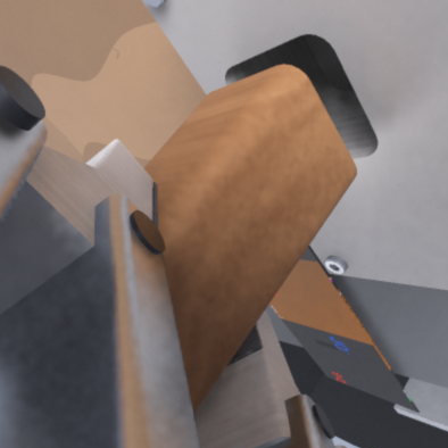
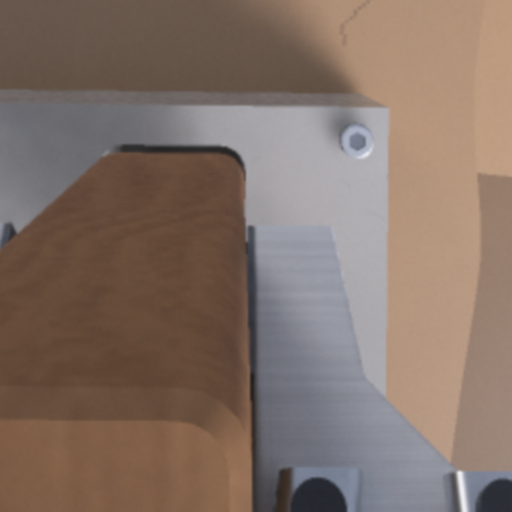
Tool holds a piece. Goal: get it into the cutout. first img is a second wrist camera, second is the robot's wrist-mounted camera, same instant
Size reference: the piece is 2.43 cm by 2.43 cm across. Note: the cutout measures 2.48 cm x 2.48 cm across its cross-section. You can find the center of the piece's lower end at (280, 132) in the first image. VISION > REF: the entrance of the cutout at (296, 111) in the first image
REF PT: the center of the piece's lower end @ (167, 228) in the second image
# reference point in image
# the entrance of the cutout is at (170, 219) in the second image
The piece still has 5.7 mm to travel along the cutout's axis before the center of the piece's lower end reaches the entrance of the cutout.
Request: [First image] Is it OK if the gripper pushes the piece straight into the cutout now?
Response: Yes. It's lined up and straight, so push it straight in.

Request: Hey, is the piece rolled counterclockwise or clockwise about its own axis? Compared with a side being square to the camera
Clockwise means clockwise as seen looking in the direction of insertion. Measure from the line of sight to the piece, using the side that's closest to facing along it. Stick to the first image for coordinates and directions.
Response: clockwise
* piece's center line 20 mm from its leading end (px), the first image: (218, 212)
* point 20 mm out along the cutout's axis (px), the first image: (236, 188)
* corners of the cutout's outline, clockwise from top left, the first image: (217, 72), (322, 25), (385, 154), (279, 167)
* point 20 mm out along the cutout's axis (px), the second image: (157, 254)
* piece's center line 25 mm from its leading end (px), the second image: (148, 279)
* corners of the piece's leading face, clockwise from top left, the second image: (99, 158), (236, 160), (235, 297), (97, 296)
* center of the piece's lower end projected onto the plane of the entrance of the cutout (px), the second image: (170, 219)
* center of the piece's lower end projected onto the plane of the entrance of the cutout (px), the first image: (296, 111)
